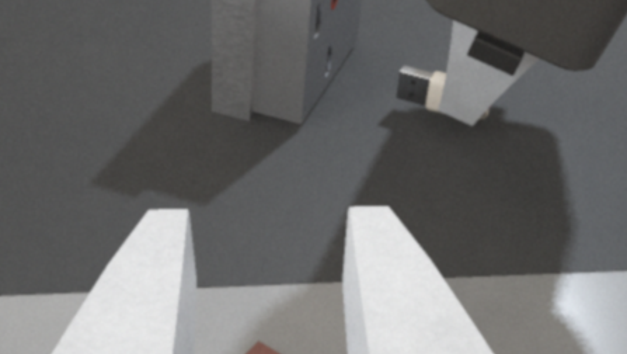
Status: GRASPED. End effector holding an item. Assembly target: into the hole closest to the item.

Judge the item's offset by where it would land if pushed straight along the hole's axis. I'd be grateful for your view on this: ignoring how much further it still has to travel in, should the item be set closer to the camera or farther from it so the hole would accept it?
closer

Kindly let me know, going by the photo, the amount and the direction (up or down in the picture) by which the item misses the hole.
Down, 2 mm

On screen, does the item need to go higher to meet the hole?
Yes
